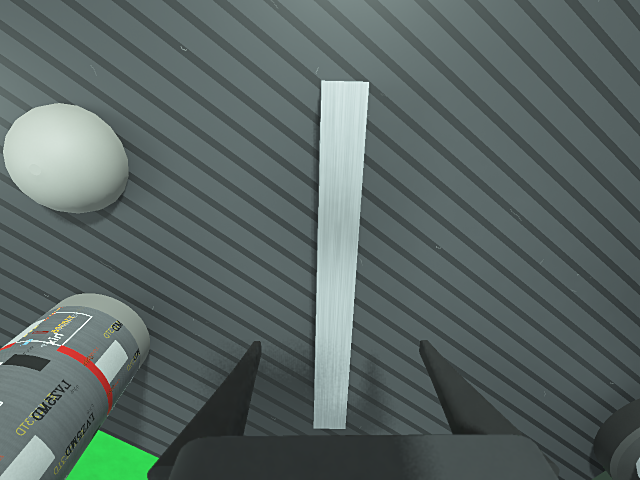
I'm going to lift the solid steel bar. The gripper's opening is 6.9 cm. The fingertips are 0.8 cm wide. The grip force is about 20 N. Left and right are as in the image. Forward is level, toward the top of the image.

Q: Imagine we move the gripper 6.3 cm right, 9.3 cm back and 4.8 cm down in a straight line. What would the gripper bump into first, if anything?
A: Nothing
